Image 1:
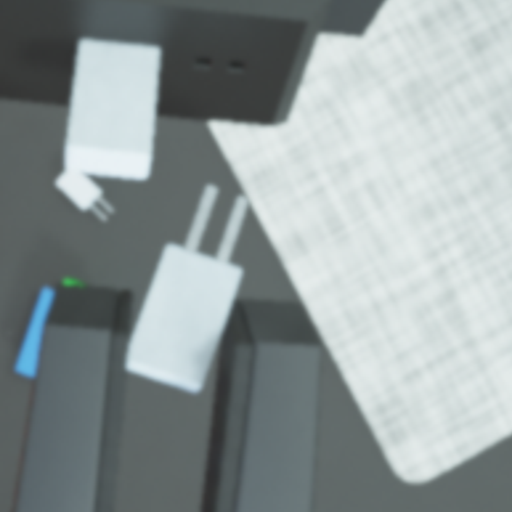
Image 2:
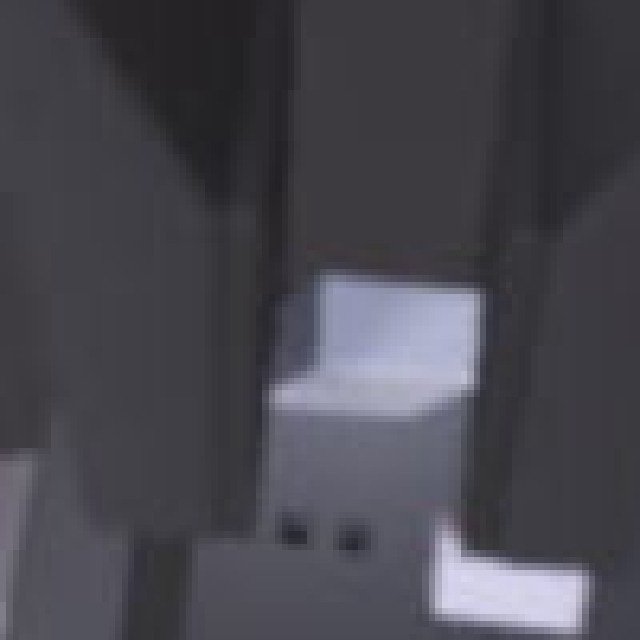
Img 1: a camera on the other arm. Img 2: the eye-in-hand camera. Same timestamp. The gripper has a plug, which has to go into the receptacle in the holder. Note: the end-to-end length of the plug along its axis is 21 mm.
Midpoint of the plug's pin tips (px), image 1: [227, 193]
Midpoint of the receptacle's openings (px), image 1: [220, 64]
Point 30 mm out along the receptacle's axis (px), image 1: [206, 337]
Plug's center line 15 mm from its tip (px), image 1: [180, 325]
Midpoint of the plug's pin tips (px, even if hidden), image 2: [295, 388]
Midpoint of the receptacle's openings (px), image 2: [324, 533]
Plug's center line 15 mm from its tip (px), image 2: [369, 346]
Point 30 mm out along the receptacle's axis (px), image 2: [311, 598]
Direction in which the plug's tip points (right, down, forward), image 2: [-0.25, 0.09, 0.96]
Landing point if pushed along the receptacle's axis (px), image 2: [301, 379]
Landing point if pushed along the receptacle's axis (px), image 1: [231, 111]
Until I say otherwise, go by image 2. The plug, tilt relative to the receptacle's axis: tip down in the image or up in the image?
Down
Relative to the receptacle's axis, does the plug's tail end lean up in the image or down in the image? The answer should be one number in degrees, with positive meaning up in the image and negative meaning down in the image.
+11
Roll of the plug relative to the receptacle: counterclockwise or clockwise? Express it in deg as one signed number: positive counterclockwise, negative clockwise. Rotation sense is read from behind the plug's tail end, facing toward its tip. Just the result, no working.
+2
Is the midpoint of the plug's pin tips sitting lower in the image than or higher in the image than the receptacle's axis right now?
Higher
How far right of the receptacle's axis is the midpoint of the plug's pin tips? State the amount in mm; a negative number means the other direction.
-1.4
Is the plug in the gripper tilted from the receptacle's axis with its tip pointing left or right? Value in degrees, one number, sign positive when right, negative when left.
-16
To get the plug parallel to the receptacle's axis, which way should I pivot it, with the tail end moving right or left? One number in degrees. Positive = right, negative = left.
-16
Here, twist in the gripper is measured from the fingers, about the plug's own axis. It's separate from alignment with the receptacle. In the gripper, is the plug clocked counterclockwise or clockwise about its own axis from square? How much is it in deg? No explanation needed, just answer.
2 degrees counterclockwise
